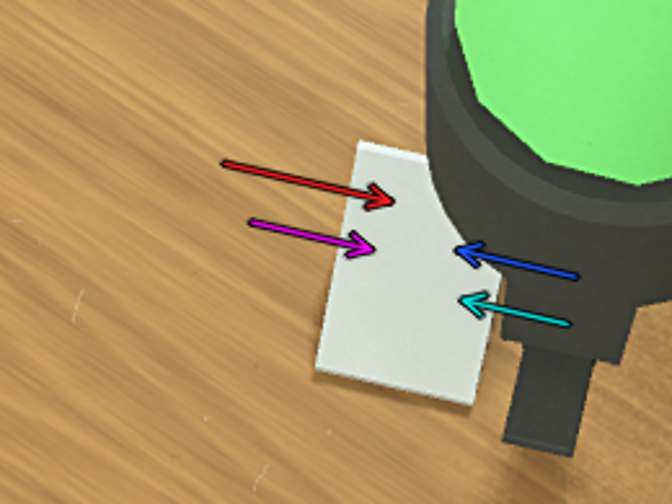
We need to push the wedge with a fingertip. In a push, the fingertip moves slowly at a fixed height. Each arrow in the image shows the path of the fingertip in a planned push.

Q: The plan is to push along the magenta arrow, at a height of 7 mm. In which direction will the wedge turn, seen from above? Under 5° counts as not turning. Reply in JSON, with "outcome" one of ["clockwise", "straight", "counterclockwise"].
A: {"outcome": "straight"}
